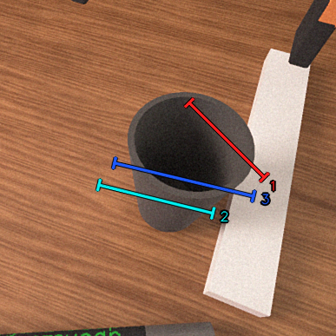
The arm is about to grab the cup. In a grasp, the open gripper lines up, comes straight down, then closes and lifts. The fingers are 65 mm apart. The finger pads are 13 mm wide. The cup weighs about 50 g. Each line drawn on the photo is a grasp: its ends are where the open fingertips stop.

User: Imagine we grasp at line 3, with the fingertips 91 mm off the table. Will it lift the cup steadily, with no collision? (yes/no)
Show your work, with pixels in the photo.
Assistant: Open fingertips: (114, 163) and (253, 196)
Way in: clear.
Between the pads: nothing. They close 5 mm short of it.
Answer: no
